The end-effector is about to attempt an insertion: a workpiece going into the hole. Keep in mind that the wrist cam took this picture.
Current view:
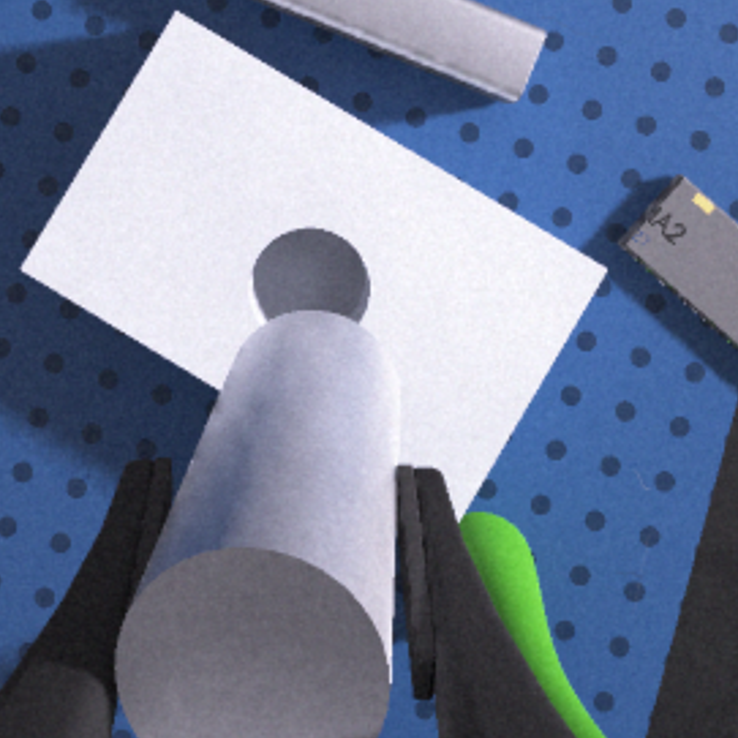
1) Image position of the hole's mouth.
(309, 288)

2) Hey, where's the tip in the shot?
(313, 393)

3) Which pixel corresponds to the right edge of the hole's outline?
(370, 288)

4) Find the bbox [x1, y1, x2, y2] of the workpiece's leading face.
[228, 310, 399, 474]

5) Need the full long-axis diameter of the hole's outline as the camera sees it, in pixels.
122 px

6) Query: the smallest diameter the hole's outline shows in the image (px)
120 px

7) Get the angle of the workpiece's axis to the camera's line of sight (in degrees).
23 degrees

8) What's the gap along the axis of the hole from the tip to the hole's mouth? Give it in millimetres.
Hard to tell from nearly end-on: roughly 55 to 77 mm. A side view would settle it.

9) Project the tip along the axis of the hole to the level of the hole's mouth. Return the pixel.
(308, 310)

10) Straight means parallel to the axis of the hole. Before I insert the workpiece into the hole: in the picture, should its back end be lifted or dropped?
Lifted

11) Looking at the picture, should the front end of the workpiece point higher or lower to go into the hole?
lower

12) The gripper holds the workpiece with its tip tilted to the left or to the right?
The tip is tilted to the right.

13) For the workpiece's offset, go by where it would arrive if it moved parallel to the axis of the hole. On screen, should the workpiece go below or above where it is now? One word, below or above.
above

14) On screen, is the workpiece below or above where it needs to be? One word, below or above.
below
